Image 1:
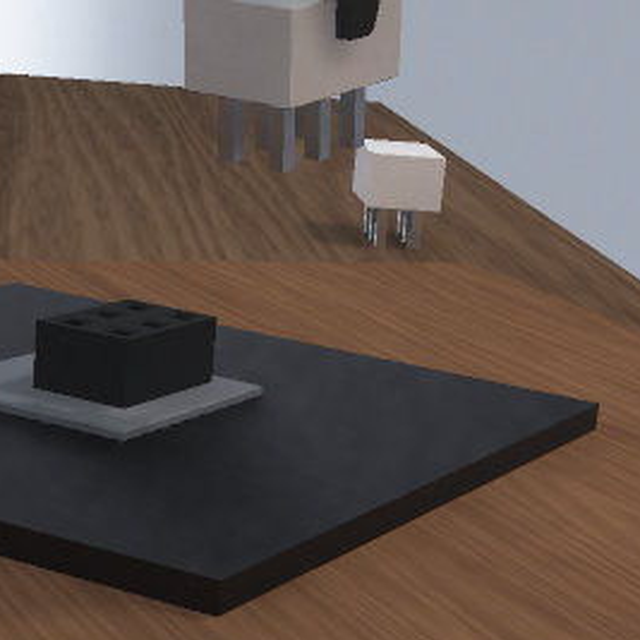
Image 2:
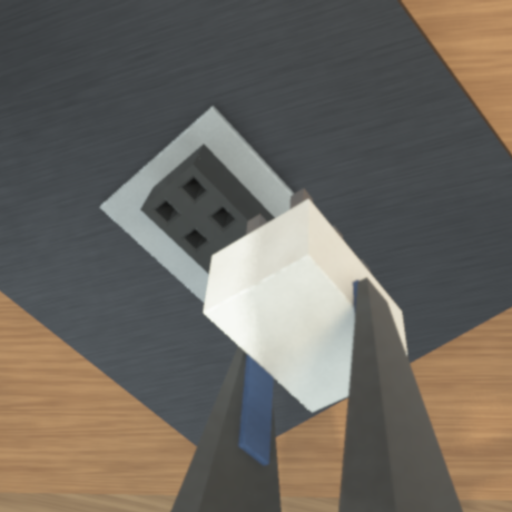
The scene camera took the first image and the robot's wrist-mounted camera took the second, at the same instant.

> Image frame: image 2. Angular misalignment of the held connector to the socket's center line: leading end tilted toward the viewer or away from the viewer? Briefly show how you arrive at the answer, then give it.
Leading end at (310, 245)
30 mm back along its center line: (310, 335)
If it were straight, that would be at (296, 322)
The difference has a component of 8.8 px away from the viewer
At about 3.9 px/mm, that's 8.8 / 3.9 = 2.3 mm
Its back end leans asin(2.3 / 30) = 4° that way, so its leading end points toward the viewer
Final answer: Toward

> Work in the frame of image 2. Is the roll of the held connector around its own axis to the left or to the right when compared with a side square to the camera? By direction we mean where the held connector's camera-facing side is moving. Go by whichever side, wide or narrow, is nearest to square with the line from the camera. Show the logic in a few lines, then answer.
Across its leading end, its midline runs from (283, 260) to (338, 230)
Square to the camera, that would run from (277, 245) to (343, 245)
So it's rolled about 35° to the left
Final answer: Left

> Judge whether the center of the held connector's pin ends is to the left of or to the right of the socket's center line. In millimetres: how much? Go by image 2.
26.7 mm right

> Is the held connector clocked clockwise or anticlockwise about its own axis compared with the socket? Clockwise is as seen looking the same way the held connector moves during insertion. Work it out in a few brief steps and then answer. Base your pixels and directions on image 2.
Across its leading end, its midline runs from (283, 260) to (338, 230)
Matched to the socket, that would run from (285, 262) to (336, 227)
So it's rolled about 6° clockwise
Final answer: Clockwise

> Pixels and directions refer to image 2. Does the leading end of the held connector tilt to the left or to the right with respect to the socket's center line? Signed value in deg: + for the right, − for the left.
-7

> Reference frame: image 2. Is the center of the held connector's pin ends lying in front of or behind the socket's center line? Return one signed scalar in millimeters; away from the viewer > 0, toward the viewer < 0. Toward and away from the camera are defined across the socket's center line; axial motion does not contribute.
-30.6

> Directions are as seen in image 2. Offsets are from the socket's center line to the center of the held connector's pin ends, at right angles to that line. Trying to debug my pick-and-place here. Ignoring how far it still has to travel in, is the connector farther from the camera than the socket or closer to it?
Closer
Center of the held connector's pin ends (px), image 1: (292, 153)
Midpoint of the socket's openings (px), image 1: (128, 318)
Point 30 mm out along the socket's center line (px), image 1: (137, 178)
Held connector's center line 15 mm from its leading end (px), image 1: (293, 77)
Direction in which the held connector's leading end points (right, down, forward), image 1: [-0.02, 0.90, 0.43]
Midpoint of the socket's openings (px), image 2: (208, 229)
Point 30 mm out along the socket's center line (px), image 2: (185, 285)
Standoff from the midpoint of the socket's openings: 41.4 mm
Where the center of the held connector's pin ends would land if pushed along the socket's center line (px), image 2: (324, 169)
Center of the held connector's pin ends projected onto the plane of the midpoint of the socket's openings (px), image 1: (274, 357)

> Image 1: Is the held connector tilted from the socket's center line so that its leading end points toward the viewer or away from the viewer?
Away

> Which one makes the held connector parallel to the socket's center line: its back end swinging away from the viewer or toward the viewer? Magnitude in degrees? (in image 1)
7° away
